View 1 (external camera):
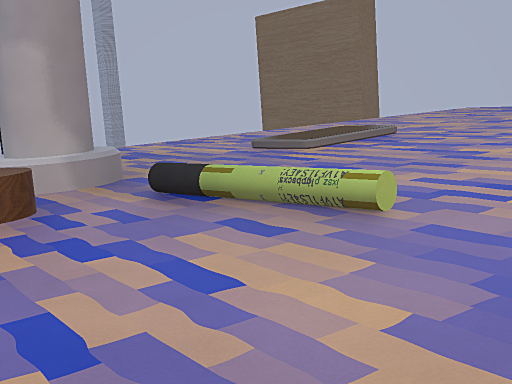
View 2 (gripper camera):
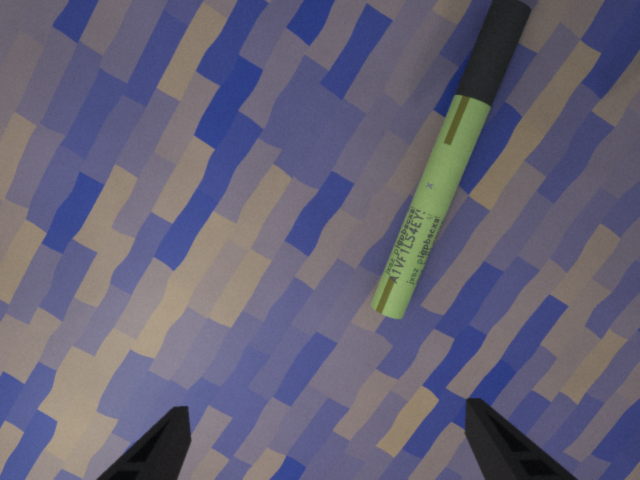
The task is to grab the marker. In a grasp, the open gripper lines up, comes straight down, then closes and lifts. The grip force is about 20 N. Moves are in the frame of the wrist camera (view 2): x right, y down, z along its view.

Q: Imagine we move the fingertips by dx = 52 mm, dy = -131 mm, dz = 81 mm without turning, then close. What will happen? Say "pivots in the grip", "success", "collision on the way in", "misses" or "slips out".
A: success

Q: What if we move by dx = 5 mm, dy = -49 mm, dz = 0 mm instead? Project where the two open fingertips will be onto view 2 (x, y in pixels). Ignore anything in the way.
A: (210, 234) and (486, 226)

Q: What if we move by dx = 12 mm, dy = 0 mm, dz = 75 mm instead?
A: (268, 354) and (440, 350)
